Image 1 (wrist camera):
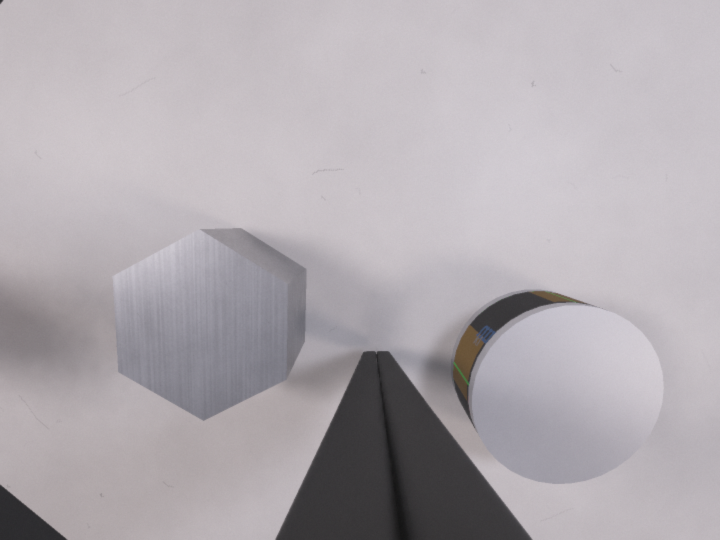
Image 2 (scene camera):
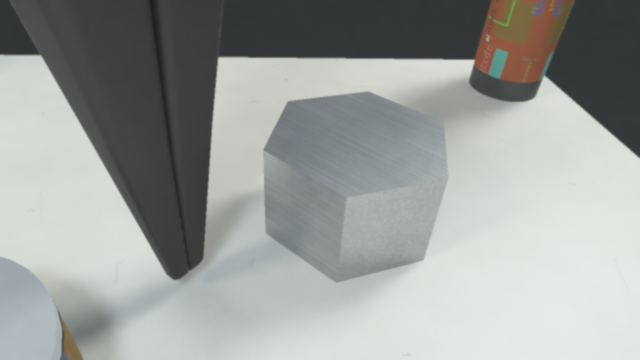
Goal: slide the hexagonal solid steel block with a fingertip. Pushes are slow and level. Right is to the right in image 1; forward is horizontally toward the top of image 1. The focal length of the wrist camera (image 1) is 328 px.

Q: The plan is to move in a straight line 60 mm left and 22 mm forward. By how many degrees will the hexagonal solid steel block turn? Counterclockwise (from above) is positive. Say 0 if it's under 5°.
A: 0

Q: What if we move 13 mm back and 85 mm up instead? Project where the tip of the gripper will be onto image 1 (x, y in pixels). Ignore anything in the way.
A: (390, 523)

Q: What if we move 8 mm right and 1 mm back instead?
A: (390, 357)
